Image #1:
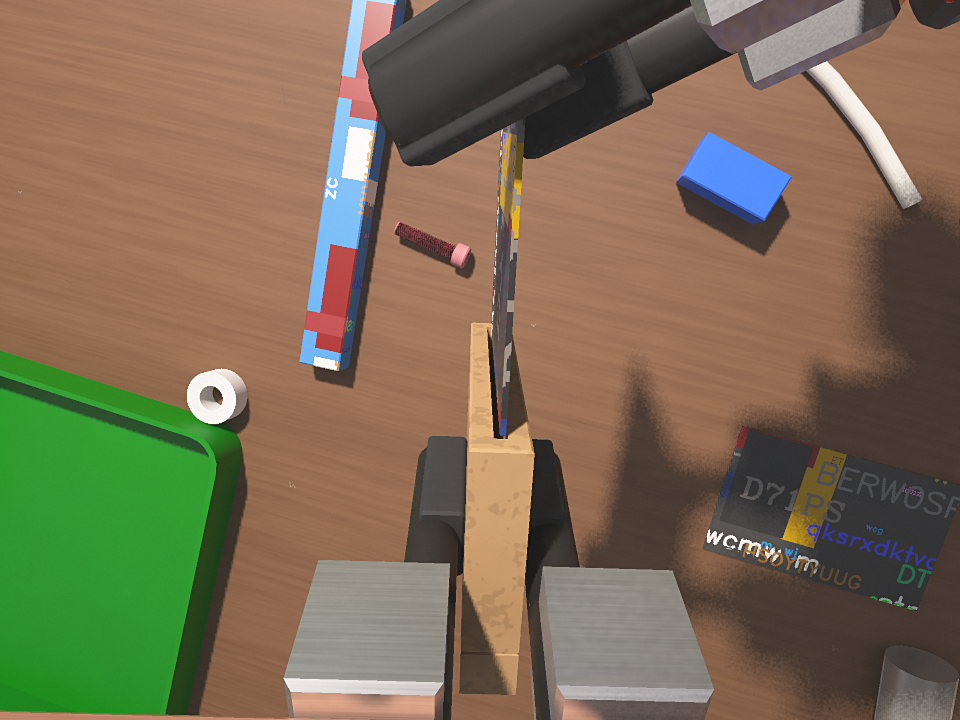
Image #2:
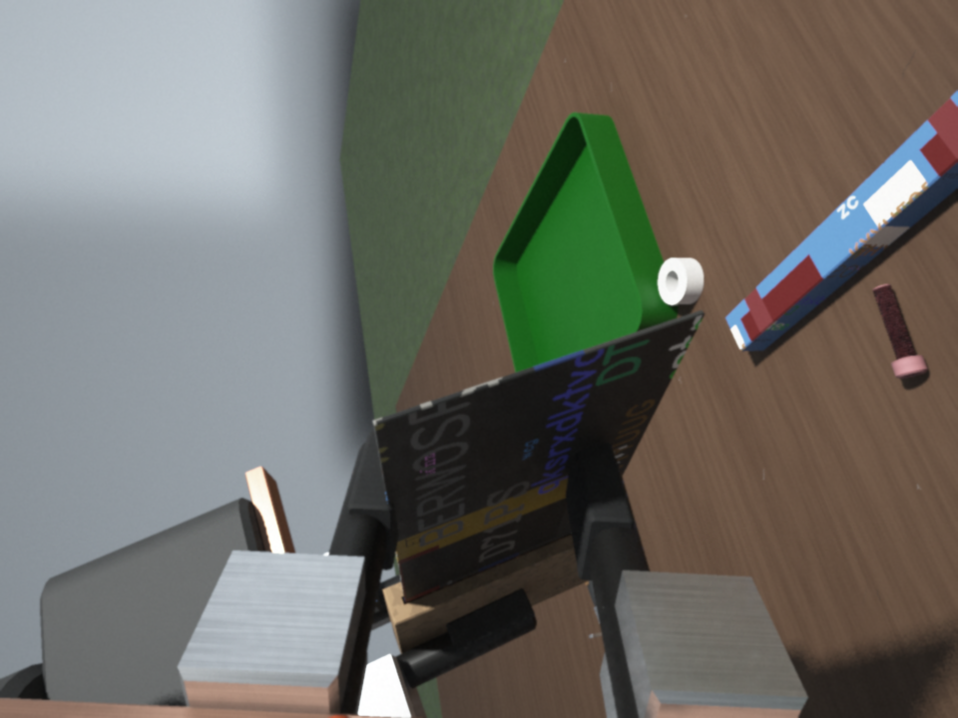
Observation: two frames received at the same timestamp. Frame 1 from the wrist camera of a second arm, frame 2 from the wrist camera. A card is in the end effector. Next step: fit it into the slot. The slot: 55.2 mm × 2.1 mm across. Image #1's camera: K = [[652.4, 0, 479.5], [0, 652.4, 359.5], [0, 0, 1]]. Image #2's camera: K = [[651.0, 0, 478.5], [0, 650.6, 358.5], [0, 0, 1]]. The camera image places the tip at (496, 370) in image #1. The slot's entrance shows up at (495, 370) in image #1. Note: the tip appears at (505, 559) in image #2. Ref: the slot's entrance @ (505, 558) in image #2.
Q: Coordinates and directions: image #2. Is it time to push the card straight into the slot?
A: Yes. It's lined up and straight, so guide it straight in.

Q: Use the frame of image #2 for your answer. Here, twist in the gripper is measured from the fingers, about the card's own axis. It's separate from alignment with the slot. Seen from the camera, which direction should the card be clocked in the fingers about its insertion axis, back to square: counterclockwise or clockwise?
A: clockwise

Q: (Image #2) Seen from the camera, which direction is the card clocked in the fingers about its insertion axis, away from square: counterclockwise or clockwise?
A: counterclockwise
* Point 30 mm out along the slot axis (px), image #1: (504, 203)
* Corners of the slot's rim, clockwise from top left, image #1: (486, 327), (496, 327), (507, 438), (493, 437)
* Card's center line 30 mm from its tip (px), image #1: (505, 202)
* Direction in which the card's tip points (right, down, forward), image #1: [-0.04, 0.94, 0.34]
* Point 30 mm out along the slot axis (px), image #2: (516, 511)
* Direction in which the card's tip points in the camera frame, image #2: [-0.04, 0.58, 0.81]
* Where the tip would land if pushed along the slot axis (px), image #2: (505, 559)
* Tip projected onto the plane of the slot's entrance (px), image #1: (496, 371)
